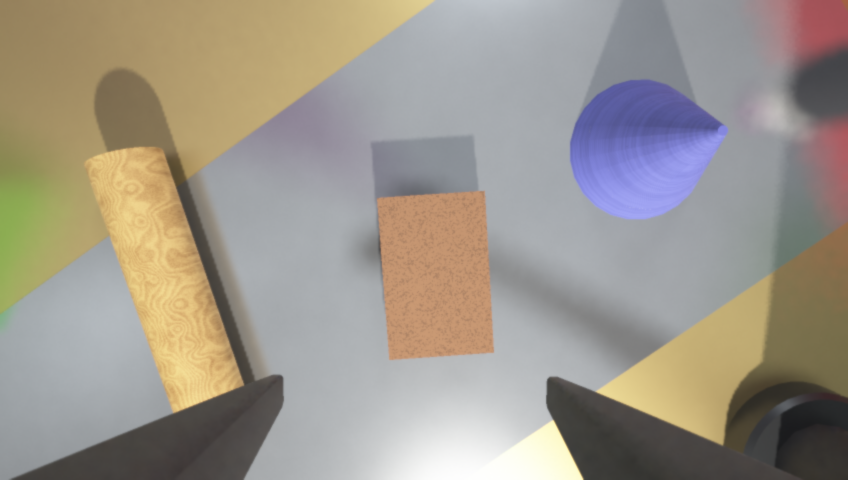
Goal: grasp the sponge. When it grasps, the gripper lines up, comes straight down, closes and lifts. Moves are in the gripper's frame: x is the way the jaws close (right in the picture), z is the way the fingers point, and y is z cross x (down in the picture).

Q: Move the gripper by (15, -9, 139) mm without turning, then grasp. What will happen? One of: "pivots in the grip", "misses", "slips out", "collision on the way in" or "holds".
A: holds
